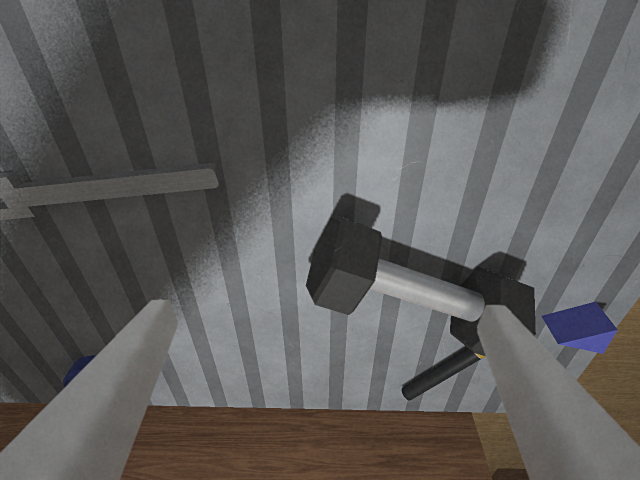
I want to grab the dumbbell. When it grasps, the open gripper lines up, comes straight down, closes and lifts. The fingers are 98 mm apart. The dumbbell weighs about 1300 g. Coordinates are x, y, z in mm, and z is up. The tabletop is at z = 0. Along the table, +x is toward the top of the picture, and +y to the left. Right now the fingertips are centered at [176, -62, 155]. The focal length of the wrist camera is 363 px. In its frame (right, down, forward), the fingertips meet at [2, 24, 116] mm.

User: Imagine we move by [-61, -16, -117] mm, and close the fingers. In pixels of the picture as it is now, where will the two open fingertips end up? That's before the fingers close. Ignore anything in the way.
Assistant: [278, 241] and [423, 243]

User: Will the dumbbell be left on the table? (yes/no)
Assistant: yes
